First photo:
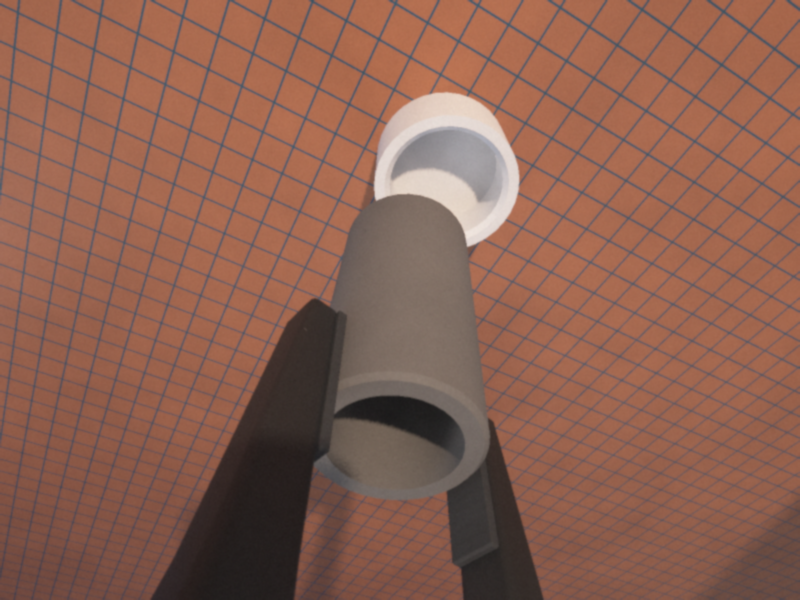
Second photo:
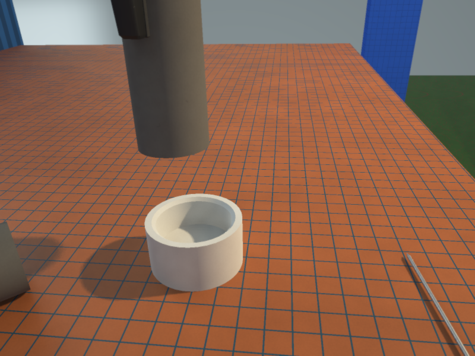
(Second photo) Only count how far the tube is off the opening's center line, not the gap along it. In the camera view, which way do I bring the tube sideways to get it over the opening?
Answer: To the right

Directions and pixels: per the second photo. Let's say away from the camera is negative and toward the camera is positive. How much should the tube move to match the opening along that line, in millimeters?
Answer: +14.4 mm

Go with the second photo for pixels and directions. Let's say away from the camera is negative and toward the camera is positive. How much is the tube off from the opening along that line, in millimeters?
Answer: -14.4 mm

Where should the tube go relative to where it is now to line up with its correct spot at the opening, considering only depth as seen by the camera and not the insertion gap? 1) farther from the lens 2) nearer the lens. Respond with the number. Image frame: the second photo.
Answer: 2

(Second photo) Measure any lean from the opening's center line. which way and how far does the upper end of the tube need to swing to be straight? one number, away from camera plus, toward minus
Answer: -3°

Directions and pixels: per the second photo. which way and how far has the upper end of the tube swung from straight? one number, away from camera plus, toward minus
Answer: +3°

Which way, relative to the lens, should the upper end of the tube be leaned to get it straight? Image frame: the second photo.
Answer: Toward the lens
